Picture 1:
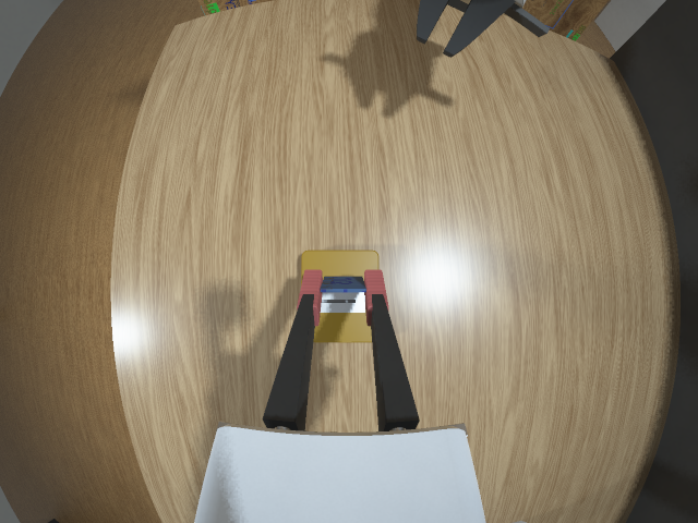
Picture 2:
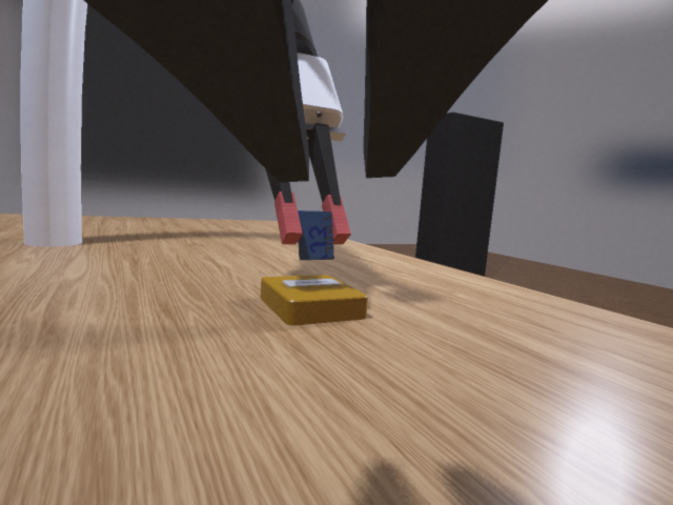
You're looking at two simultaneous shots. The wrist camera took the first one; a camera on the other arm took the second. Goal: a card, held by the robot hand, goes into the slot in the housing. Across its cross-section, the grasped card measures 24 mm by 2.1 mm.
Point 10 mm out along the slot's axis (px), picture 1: (337, 301)
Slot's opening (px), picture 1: (338, 301)
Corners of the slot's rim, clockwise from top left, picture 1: (320, 299), (355, 299), (355, 303), (320, 302)
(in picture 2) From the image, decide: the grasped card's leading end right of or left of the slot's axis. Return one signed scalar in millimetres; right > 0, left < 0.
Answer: 2
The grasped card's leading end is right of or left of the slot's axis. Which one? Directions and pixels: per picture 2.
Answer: Right
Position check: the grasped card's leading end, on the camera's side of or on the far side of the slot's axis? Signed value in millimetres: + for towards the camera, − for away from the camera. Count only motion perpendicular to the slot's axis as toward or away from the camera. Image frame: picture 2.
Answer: 16
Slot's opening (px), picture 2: (311, 282)
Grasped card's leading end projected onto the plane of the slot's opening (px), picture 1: (343, 279)
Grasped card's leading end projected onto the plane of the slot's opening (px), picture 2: (315, 287)
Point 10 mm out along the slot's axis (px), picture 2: (312, 268)
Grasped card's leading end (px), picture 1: (343, 278)
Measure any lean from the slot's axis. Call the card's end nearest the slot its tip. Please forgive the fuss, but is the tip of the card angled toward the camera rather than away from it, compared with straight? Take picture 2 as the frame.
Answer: Yes
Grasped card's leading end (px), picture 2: (317, 259)
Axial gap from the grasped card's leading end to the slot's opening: 19 mm
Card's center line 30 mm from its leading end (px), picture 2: (314, 214)
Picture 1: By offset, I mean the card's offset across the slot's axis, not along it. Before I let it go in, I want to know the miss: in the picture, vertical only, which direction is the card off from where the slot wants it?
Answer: Up
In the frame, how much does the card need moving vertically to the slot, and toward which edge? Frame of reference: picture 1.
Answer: 15 mm, toward the bottom edge
